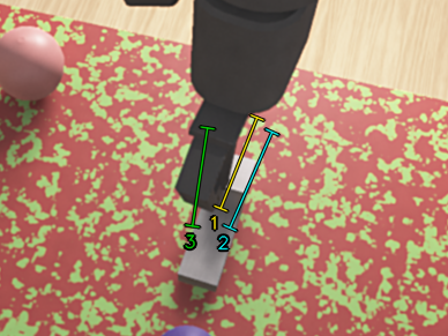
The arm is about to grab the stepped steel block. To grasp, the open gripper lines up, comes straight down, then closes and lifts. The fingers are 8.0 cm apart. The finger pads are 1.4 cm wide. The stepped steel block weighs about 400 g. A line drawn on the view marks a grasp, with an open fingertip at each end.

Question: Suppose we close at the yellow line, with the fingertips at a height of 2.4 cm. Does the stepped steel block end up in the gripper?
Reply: Yes
